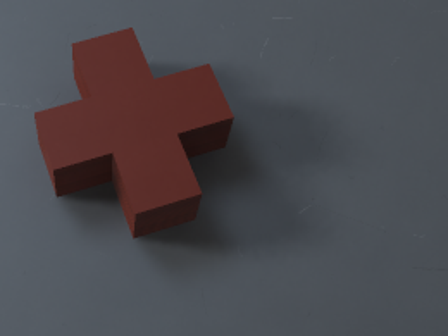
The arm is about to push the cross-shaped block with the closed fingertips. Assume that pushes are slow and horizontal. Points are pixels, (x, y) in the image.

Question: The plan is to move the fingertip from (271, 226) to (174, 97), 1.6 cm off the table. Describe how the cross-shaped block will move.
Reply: It slides, and turns counterclockwise by about 35° (seen from above).
